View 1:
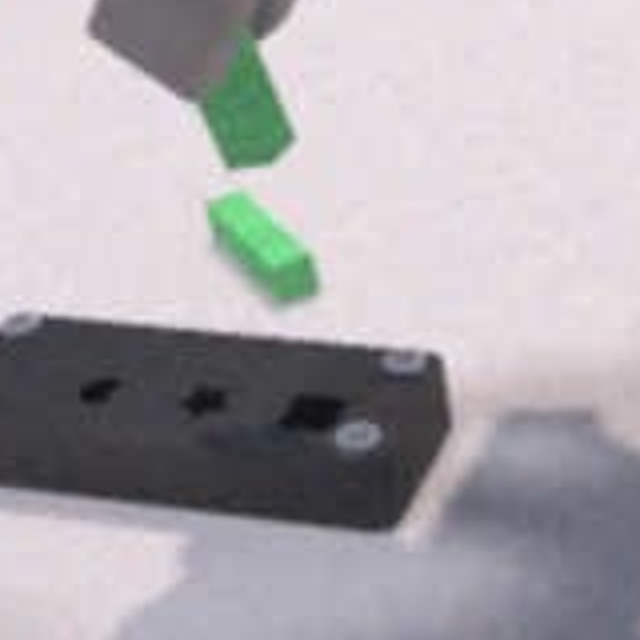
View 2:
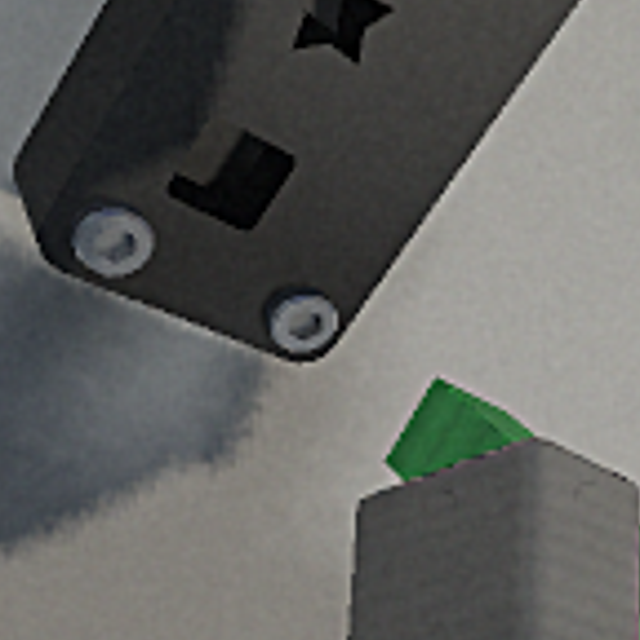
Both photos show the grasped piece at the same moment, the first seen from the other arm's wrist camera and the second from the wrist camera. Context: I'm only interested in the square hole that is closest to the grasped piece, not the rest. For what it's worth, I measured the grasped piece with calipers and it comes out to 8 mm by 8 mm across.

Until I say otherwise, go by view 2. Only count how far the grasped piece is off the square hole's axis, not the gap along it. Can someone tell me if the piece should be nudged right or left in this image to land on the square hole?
It should be nudged left.

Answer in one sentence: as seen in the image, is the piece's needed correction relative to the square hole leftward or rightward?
Its needed correction is leftward.

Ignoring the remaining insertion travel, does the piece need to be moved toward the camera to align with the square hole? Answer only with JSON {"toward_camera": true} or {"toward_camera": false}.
{"toward_camera": true}

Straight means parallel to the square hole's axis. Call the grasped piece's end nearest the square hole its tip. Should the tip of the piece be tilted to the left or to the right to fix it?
The tip should be tilted to the right.

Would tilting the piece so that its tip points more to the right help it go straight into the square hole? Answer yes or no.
yes

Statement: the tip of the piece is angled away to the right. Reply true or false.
false

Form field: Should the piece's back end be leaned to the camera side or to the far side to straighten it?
The back end should be leaned 8° to the far side.

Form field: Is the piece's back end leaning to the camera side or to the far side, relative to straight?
The back end leans 8° to the camera side.
